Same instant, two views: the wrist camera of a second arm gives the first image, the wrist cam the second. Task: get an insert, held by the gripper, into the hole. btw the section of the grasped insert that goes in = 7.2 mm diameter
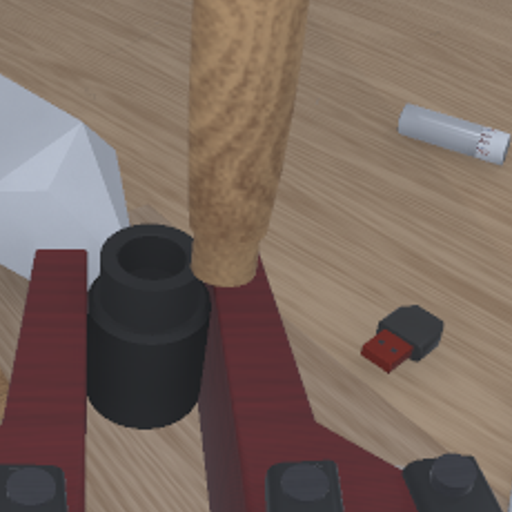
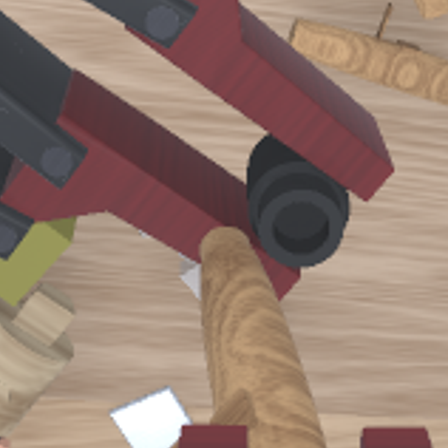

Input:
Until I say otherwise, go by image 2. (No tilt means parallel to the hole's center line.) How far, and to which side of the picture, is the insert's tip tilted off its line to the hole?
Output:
8.0° to the left
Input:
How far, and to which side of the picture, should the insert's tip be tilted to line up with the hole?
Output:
8.0° to the right
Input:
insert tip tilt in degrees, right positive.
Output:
-8.0
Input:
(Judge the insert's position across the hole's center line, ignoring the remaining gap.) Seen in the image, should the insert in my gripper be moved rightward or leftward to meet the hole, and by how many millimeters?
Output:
Rightward, 11.0 mm
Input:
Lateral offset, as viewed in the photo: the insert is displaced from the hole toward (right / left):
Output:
Left
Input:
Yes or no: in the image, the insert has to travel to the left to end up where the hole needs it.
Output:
No
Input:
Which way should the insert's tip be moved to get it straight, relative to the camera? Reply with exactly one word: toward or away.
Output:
away
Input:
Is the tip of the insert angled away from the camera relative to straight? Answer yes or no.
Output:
no
